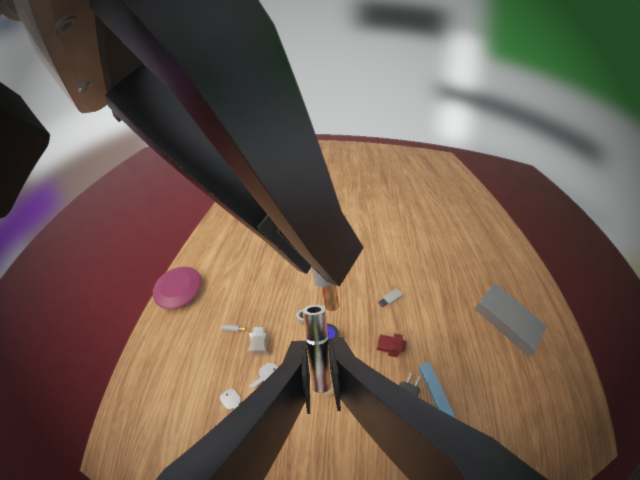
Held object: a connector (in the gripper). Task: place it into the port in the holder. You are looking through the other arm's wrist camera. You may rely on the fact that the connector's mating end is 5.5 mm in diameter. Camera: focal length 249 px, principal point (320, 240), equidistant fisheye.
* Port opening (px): (314, 309)
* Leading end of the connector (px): (332, 309)
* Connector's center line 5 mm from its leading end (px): (330, 297)
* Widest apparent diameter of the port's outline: 15 px
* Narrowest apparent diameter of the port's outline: 6 px
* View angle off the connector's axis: 67.1°
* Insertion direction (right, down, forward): [0.07, 0.98, 0.17]
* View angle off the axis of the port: 64.1°
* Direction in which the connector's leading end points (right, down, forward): [0.18, 0.98, 0.12]

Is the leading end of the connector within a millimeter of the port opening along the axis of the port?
Yes
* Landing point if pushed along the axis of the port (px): (332, 310)
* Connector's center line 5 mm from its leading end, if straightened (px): (332, 297)

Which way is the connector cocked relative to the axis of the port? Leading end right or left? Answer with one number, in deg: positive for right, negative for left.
+6.3

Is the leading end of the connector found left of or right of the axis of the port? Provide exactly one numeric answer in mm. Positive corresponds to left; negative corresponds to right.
-7.2
